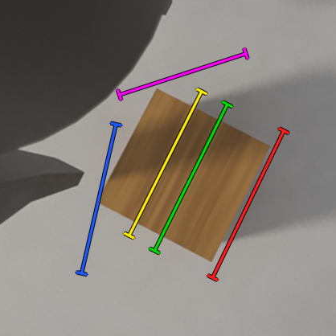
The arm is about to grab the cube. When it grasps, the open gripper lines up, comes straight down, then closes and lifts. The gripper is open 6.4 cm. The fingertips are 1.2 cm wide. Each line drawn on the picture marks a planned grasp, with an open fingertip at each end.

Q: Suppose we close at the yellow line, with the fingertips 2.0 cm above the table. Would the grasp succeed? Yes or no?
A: Yes
